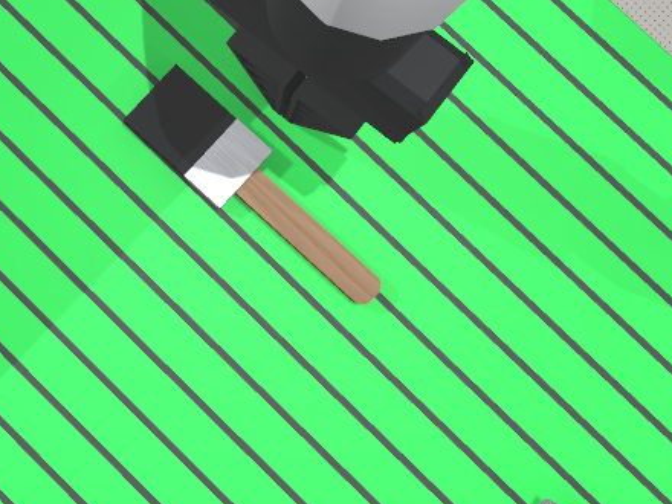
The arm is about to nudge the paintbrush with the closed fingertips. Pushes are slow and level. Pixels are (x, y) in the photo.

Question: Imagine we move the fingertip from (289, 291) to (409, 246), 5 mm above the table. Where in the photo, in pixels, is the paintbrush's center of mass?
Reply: (241, 176)

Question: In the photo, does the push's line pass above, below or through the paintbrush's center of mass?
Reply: Below it

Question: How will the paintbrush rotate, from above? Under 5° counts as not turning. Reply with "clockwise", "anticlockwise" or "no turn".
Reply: anticlockwise
